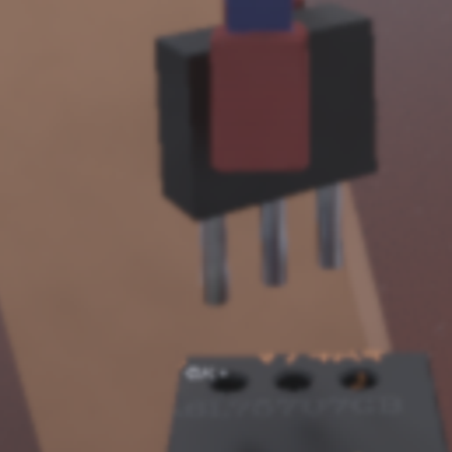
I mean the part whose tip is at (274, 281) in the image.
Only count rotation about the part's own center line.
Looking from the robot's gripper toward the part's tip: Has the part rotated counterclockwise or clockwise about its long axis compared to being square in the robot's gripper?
counterclockwise
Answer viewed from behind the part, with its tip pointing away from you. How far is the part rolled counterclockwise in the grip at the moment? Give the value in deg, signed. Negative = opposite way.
+30.3
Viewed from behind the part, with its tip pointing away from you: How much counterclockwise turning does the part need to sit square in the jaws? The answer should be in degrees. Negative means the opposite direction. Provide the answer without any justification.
-30.3
